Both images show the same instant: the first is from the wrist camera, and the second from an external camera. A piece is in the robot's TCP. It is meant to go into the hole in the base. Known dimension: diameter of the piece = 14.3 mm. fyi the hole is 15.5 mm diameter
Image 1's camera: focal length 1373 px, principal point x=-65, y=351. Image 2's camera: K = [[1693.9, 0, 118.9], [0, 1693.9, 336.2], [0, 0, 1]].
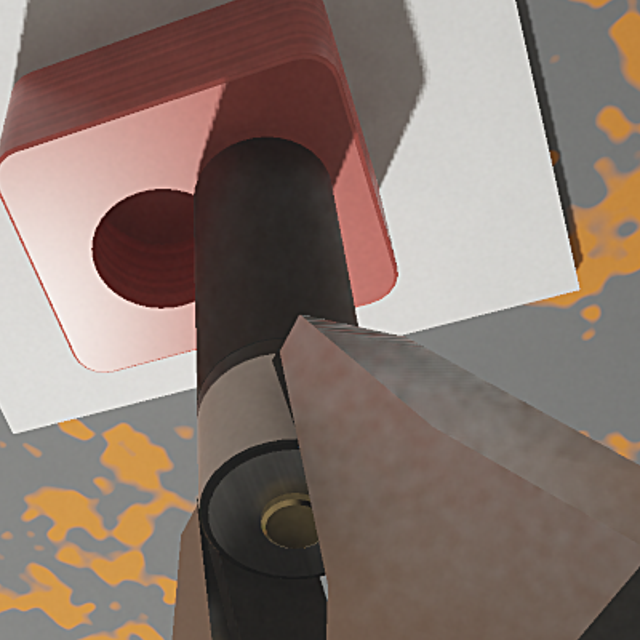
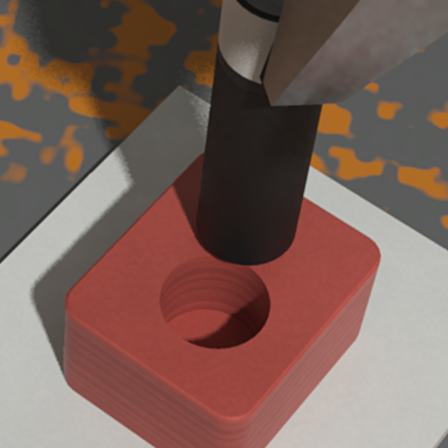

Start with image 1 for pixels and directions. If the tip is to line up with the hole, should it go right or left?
left

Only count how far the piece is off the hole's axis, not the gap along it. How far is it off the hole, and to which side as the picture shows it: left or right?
10.8 mm to the right

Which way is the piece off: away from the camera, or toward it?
toward

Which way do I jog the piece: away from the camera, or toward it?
away

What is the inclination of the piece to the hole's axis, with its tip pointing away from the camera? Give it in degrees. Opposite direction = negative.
0

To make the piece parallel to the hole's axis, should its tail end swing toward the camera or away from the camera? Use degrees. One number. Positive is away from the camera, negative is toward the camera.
0

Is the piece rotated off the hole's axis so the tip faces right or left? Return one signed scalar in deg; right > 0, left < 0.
0
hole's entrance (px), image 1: x=161, y=250
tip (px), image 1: x=262, y=196
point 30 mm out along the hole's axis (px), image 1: x=158, y=418
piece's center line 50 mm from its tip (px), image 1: x=294, y=515
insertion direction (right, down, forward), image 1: [0.14, -0.58, 0.80]
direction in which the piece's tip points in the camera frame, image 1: [0.14, -0.58, 0.80]
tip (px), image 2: x=246, y=225
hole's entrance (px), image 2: x=215, y=301
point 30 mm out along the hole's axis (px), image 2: x=235, y=170
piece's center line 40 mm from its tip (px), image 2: x=277, y=34
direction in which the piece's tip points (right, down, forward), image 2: [-0.03, 0.53, 0.85]
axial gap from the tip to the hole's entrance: 1.5 mm
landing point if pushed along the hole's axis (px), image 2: x=245, y=231
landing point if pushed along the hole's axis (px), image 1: x=261, y=189

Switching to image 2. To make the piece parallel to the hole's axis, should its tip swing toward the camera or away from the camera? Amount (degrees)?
0 degrees
